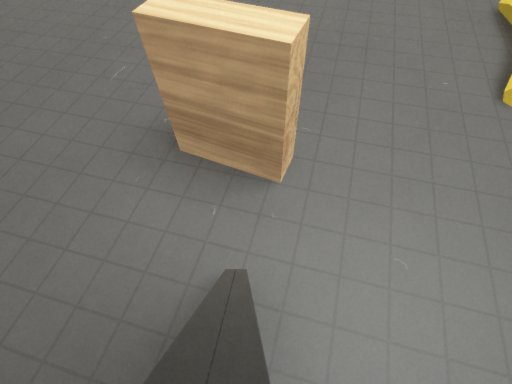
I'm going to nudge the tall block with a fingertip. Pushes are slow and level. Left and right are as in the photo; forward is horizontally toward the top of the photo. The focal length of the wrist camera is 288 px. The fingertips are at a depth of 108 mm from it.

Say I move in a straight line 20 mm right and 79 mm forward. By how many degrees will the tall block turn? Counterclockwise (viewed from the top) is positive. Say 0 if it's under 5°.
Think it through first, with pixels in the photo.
The push goes from [236, 280] to [280, 130].
In the photo, it goes mostly up.
The center of mass is at [229, 99]. Projected to the push's height, it's at [234, 145].
The push's line passes right of the center of mass.
Pushing up, right of the center of mass, turns it counterclockwise.
Answer: 47
